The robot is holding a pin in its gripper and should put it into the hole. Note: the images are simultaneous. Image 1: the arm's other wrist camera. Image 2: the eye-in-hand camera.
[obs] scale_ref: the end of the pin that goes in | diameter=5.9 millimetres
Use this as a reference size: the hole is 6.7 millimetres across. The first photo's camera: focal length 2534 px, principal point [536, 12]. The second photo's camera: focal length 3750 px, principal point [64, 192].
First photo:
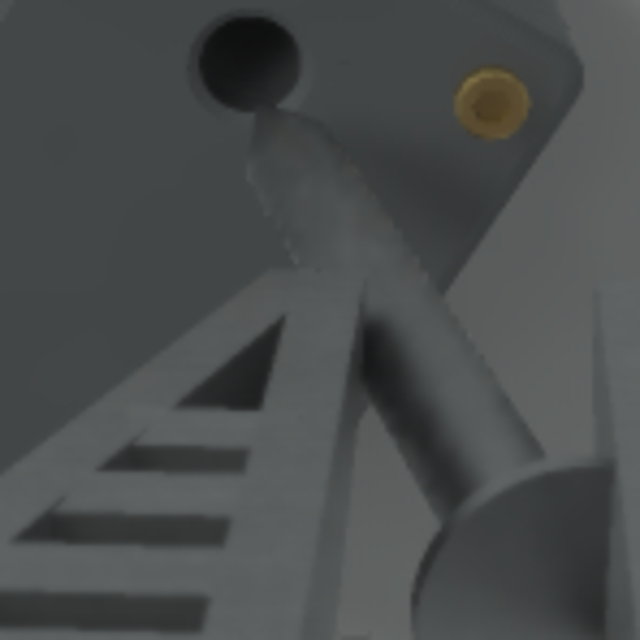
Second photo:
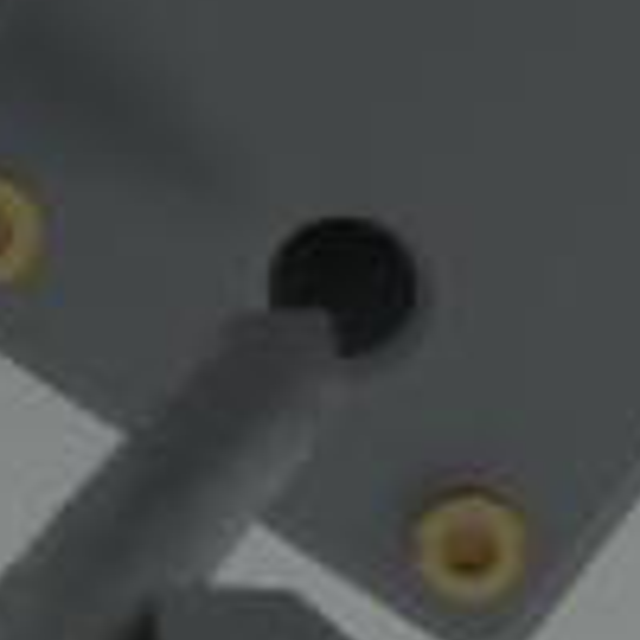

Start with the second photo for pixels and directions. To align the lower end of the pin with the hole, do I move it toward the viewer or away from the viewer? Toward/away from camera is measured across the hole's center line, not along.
Away
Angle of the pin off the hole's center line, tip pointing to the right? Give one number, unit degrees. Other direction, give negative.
+12
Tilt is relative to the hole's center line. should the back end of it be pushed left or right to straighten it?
right
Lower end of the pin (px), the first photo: [262, 109]
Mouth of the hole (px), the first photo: [250, 68]
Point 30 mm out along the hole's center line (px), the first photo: [257, 252]
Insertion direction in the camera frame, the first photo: [-0.12, -0.31, 0.94]
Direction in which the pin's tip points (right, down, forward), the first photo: [-0.31, -0.32, 0.89]
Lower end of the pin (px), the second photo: [321, 317]
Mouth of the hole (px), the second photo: [340, 293]
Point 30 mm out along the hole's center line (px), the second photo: [315, 550]
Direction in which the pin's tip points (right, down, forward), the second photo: [0.30, -0.26, 0.92]
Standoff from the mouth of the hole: 0.57 cm
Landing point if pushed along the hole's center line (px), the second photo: [326, 276]
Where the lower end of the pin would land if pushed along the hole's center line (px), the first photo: [261, 79]
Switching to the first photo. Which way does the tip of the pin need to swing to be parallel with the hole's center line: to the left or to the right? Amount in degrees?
Right, 11°
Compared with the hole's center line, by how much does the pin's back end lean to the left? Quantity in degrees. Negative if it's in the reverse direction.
-11
